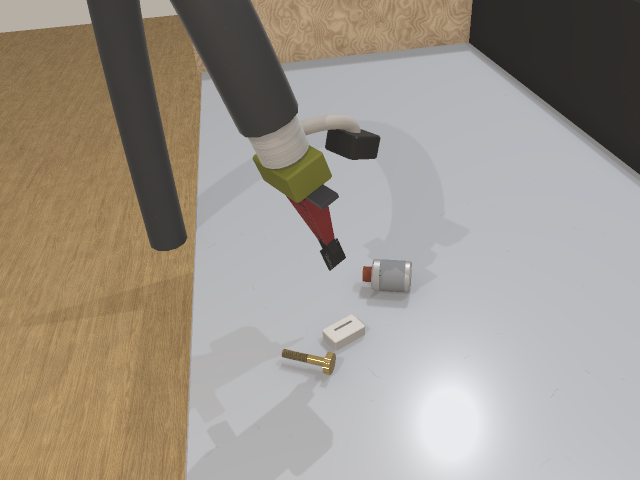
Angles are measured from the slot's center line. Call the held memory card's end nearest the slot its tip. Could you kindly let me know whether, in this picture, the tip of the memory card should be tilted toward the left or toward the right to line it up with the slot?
The tip should be tilted toward the left.
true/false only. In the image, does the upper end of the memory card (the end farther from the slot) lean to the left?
true
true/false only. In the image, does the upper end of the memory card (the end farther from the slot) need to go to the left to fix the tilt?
false
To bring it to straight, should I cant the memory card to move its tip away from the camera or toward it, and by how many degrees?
Tip toward the camera, 9°
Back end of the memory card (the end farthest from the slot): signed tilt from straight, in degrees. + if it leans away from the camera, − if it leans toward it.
-9°
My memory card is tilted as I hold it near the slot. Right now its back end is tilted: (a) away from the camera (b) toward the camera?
b
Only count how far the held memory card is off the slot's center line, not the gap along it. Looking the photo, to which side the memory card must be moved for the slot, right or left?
Right
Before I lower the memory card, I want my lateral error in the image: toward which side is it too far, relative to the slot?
The left.
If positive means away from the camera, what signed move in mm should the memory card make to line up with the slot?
-9.9 mm
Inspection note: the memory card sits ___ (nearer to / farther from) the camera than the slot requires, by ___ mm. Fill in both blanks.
Farther from, 9.9 mm
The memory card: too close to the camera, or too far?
Too far
